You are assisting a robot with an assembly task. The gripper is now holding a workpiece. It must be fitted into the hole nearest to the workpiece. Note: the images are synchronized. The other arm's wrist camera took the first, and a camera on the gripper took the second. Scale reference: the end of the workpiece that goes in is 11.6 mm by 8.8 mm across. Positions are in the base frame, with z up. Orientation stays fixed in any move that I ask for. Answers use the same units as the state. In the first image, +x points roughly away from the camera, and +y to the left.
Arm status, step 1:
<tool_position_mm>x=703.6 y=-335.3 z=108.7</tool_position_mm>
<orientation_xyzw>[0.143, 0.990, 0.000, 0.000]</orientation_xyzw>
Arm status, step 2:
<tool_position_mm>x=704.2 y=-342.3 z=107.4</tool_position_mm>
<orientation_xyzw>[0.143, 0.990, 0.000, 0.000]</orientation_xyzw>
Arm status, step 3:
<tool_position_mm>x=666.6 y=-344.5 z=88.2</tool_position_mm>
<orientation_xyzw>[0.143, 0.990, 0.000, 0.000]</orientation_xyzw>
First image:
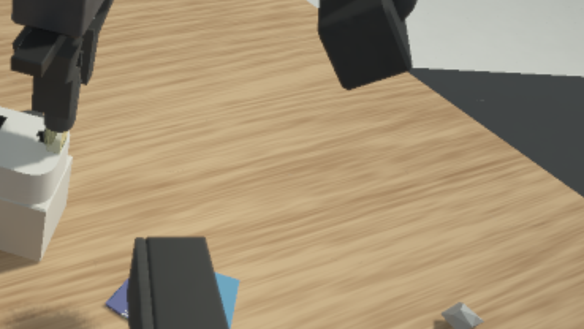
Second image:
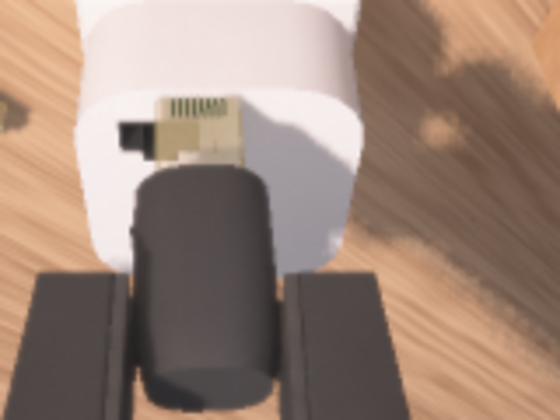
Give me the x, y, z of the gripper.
x=666.6 y=-344.5 z=88.2

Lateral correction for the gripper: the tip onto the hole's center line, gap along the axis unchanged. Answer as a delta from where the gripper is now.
x=7.3 y=4.1 z=0.0

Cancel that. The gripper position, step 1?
x=703.6 y=-335.3 z=108.7

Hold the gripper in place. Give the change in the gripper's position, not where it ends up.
x=0.0 y=0.0 z=0.0
